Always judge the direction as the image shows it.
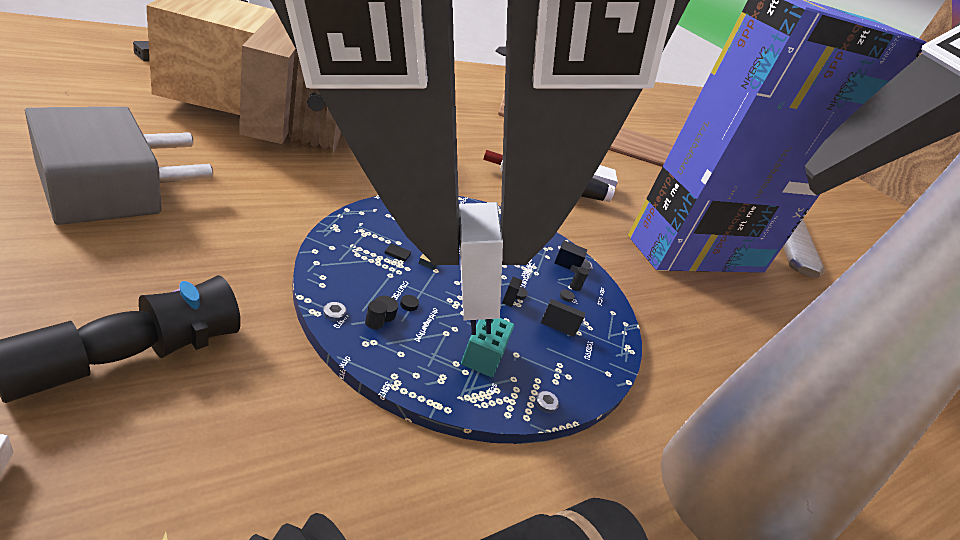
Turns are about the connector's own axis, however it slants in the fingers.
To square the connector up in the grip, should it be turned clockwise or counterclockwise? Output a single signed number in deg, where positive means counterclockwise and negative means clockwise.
-4
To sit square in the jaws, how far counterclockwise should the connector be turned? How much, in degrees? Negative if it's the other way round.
-4
